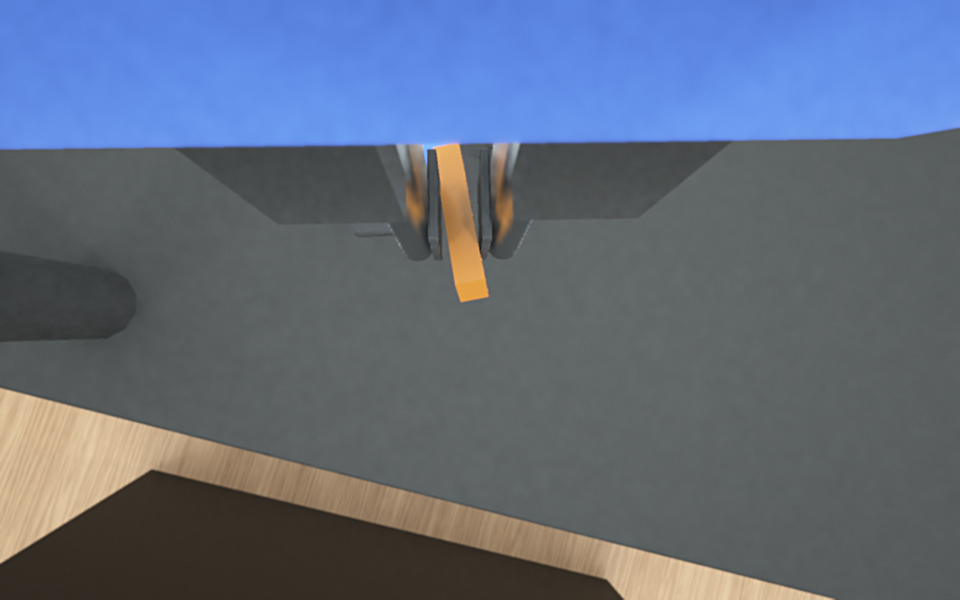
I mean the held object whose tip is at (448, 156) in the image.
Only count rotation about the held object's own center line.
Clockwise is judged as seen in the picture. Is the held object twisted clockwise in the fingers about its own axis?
No

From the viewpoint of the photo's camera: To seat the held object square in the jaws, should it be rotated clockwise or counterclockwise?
Clockwise

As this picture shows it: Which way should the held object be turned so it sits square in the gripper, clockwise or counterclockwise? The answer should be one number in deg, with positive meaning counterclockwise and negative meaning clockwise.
-7

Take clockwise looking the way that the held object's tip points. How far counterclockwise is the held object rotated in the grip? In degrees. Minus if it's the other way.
7
